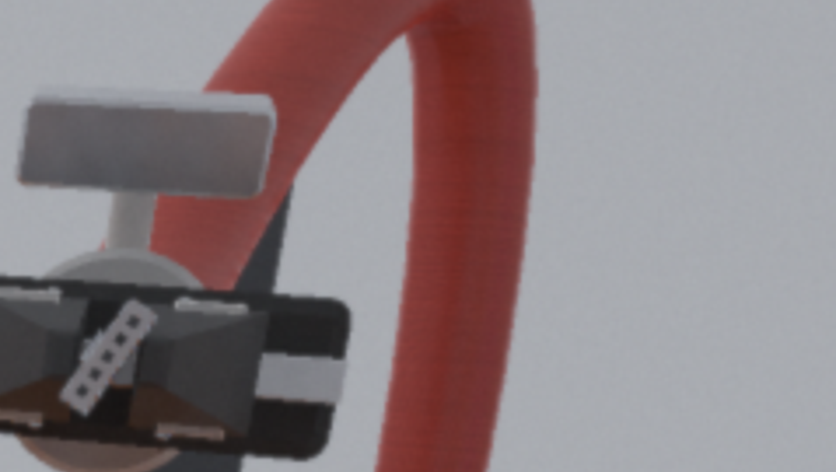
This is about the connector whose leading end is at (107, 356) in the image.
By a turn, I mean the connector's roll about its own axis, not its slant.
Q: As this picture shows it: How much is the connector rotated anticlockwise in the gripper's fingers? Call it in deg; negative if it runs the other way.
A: -29
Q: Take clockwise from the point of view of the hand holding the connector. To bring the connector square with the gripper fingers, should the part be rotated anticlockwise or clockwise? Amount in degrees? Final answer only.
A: 29 deg clockwise
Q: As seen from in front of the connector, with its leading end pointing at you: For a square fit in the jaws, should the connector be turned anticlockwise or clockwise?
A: anticlockwise
